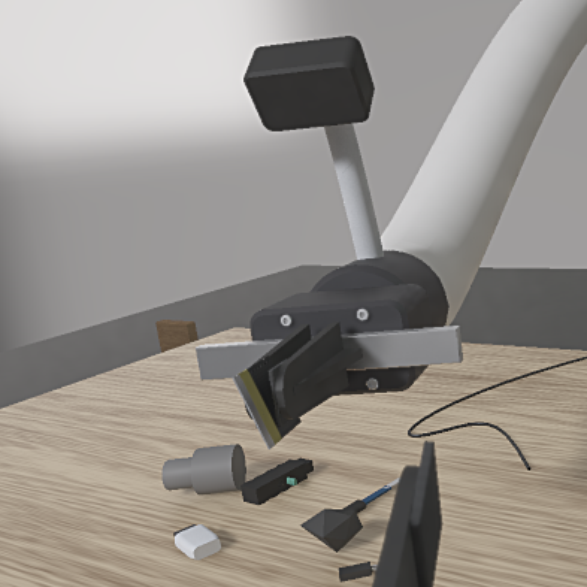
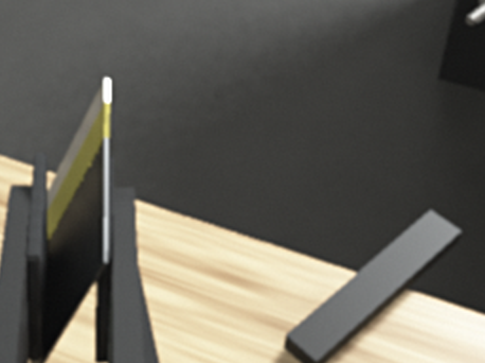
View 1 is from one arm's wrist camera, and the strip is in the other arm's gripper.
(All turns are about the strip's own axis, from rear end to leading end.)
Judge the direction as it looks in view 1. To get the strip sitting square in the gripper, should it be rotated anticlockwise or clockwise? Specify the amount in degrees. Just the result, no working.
clockwise, 18°
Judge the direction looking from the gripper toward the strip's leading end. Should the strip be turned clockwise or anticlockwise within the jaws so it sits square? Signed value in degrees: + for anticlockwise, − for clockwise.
18
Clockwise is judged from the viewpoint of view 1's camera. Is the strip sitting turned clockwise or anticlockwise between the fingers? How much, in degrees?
anticlockwise, 18°
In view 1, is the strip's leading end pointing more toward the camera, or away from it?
toward
